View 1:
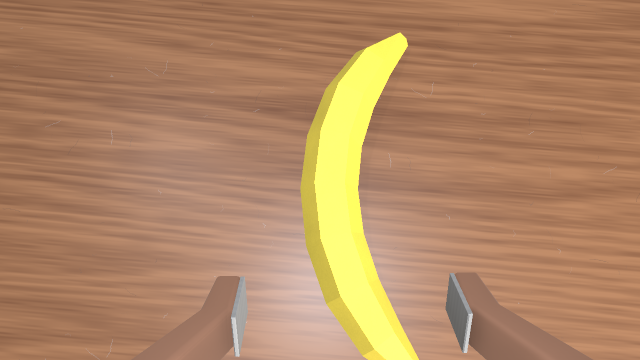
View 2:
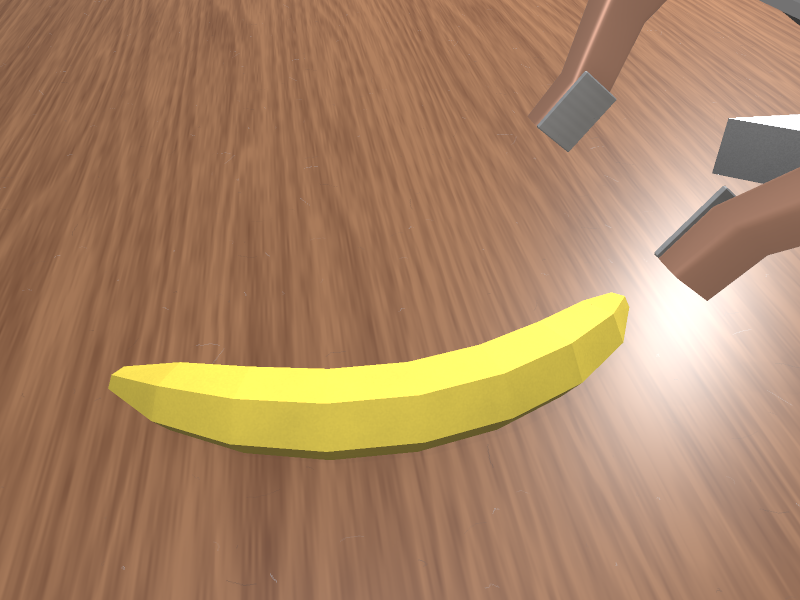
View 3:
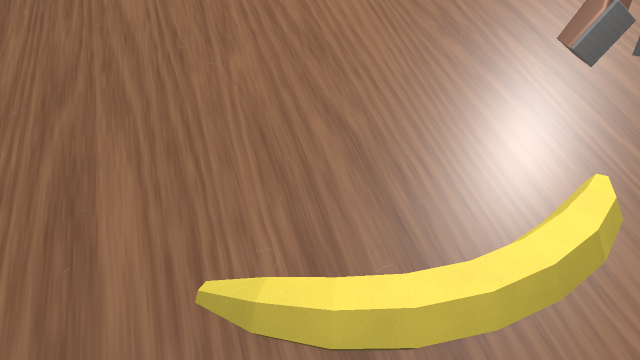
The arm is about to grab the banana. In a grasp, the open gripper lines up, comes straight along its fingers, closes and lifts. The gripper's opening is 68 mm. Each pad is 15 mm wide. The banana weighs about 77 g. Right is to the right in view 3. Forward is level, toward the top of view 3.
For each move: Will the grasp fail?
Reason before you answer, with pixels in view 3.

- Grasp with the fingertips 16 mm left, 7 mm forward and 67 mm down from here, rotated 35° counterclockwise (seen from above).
Open fingertips: [465, 205] and [634, 277]
Their height above the table: 11 mm
Way in: clear.
The fingers overlap it by 20 mm from their tips.
Width at the pads: 28 mm
Once gripped, the pads press on it about 10° from head-on.
Weight: about 77 g
Center of mass: [460, 278]
The pads can hold that.
Answer: No
